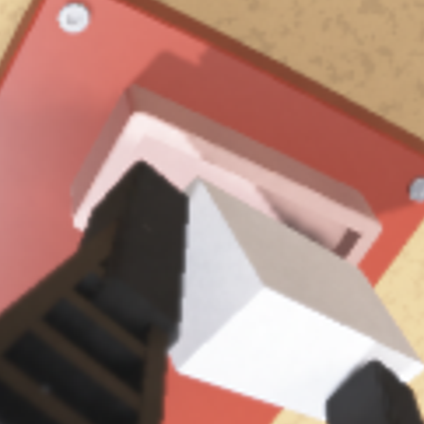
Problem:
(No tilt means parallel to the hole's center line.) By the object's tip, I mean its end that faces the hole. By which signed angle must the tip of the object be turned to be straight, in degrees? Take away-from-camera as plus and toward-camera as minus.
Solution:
+17°
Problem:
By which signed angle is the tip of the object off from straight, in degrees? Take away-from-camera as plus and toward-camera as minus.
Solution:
-17°
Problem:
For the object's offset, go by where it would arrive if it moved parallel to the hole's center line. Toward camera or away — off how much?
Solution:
2 mm toward the camera.
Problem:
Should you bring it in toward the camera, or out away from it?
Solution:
Out away from it
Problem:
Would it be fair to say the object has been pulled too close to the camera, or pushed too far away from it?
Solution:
pulled
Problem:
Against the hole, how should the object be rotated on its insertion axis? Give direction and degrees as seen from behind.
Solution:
Anticlockwise 12°
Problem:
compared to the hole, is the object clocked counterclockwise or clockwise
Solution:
clockwise
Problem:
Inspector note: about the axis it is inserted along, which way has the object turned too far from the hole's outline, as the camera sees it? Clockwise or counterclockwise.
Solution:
clockwise
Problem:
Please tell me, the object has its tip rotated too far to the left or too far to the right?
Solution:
Too far to the left.
